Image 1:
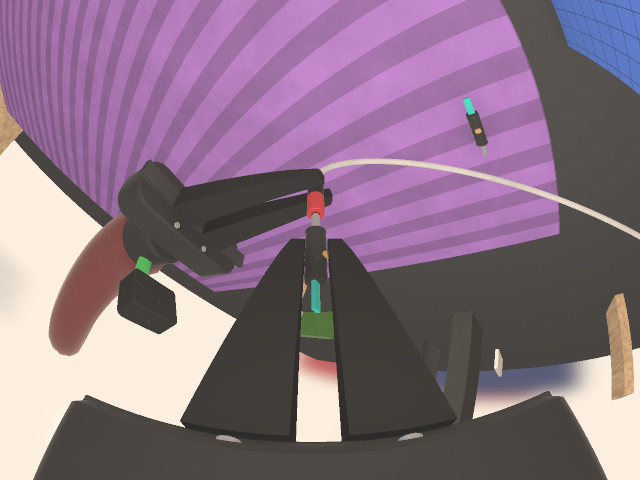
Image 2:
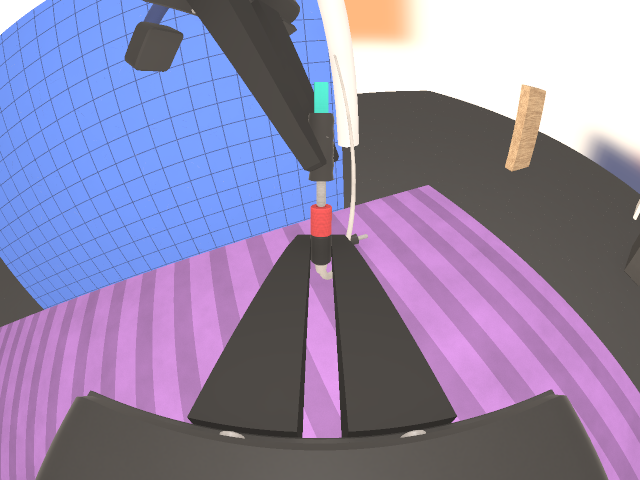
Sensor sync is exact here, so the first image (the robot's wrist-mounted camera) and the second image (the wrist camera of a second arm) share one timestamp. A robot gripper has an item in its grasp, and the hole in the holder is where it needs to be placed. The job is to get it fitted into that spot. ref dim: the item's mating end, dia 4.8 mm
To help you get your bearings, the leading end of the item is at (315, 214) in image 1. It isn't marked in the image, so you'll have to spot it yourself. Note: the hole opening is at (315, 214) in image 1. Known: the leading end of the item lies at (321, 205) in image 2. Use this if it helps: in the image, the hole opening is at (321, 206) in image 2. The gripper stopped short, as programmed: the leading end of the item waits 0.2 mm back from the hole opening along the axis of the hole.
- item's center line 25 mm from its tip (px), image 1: (315, 248)
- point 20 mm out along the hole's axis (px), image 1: (315, 241)
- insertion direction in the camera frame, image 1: [-0.01, -0.81, 0.59]
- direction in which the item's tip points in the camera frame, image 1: [-0.01, -0.81, 0.59]
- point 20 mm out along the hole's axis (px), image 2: (321, 166)
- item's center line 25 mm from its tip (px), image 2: (321, 156)
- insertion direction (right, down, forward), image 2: [0.00, 0.92, 0.40]
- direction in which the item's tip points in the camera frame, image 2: [0.00, 0.92, 0.40]
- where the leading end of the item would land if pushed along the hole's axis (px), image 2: (321, 206)
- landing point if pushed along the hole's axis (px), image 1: (315, 214)
